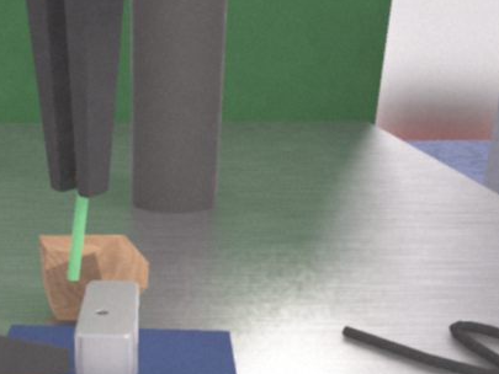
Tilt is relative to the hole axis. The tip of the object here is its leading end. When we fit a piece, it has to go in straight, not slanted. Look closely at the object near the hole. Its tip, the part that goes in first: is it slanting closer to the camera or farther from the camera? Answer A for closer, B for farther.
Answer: A

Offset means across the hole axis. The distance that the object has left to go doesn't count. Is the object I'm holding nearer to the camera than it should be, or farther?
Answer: It's farther than it should be.

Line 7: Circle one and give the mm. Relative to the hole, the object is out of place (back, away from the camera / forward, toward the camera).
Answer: Back, away from the camera, 10.4 mm

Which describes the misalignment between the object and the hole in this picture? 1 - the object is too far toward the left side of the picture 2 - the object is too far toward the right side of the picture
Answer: 1

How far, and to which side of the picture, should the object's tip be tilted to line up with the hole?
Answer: 8° to the right

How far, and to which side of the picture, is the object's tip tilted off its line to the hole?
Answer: 8° to the left
